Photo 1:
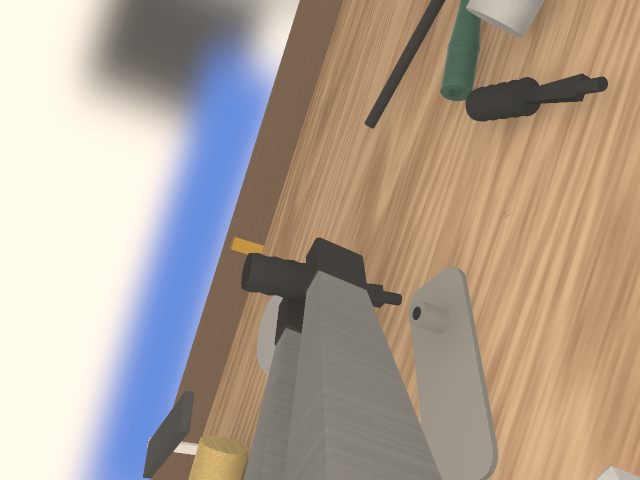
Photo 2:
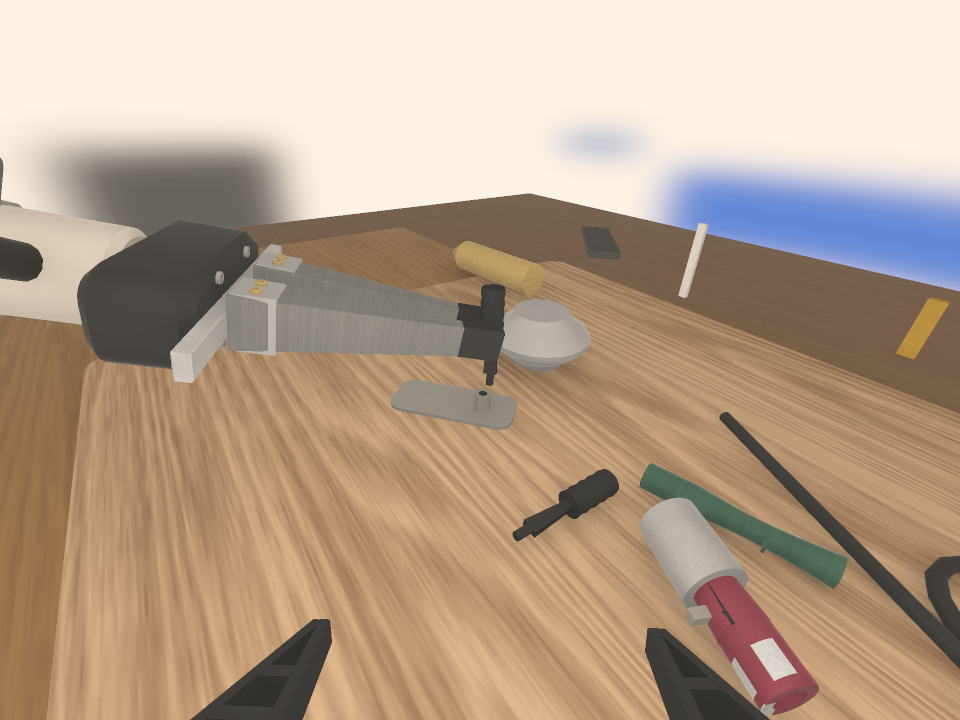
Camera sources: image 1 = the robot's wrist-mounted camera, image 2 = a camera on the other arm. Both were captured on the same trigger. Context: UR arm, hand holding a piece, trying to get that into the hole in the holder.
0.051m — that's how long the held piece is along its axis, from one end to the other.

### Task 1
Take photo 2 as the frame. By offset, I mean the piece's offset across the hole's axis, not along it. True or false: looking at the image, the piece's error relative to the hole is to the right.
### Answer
True

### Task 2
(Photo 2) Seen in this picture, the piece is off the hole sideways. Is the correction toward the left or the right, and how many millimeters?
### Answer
Toward the left, 3 mm

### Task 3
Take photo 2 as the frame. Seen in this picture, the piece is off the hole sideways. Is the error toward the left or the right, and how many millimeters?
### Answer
Toward the right, 3 mm

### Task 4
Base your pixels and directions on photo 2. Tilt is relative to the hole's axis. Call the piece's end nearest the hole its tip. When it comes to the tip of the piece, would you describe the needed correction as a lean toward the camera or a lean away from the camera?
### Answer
Away
